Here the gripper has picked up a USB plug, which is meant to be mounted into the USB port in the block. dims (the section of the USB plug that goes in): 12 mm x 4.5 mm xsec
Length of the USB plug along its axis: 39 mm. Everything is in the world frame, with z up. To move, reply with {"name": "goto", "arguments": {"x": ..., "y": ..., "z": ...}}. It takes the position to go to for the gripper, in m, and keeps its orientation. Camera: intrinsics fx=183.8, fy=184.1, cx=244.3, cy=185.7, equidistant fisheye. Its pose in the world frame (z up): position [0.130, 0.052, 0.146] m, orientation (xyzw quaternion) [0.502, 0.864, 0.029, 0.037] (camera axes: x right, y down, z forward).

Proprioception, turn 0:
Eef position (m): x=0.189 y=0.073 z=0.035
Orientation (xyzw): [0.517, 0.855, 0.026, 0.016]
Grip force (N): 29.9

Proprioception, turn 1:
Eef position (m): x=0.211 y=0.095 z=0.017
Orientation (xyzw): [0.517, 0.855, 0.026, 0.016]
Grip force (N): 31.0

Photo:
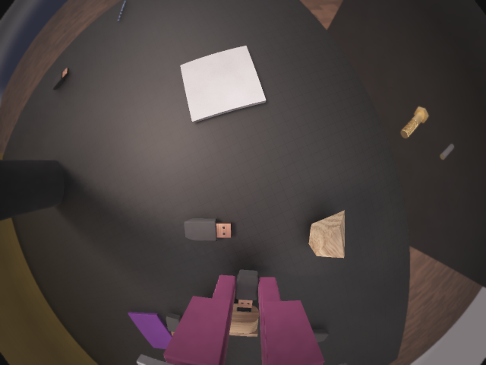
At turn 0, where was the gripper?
x=0.189 y=0.073 z=0.035

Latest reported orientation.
[0.517, 0.855, 0.026, 0.016]

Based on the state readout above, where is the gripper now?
x=0.211 y=0.095 z=0.017
